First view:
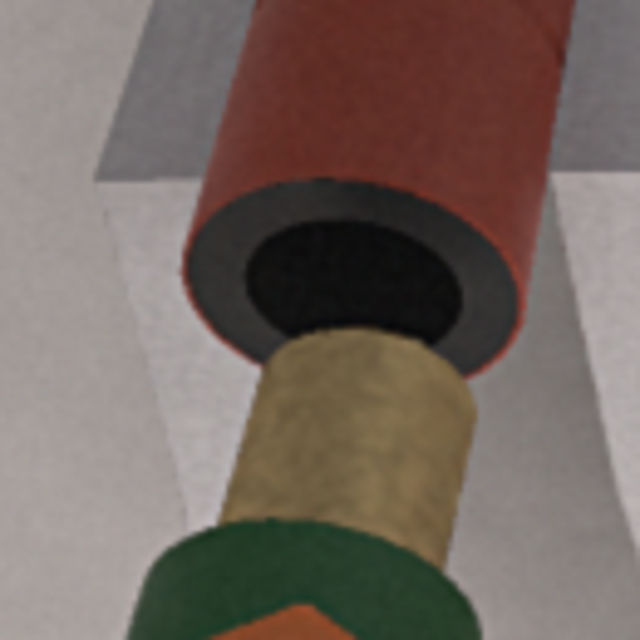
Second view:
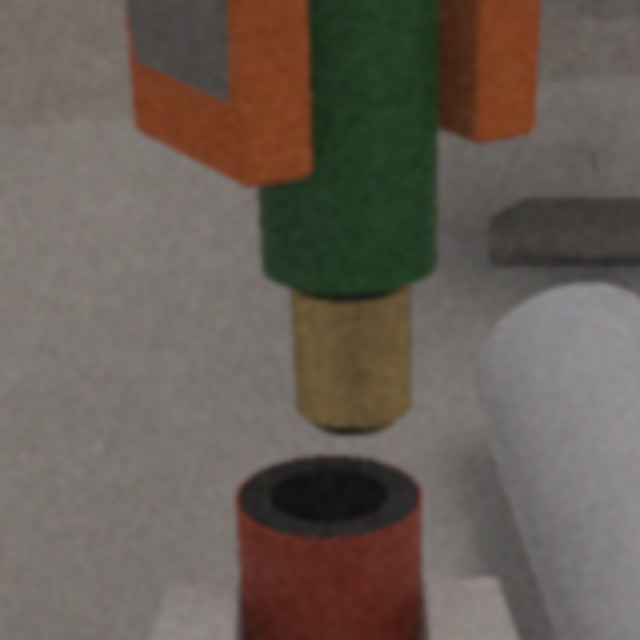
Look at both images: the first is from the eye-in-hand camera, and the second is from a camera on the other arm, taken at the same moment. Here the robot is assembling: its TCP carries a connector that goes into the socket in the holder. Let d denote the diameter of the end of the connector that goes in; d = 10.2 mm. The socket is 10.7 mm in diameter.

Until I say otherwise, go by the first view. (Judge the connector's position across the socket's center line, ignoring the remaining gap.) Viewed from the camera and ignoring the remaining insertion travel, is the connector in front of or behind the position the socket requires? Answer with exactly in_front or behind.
in_front
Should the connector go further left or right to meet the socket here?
left
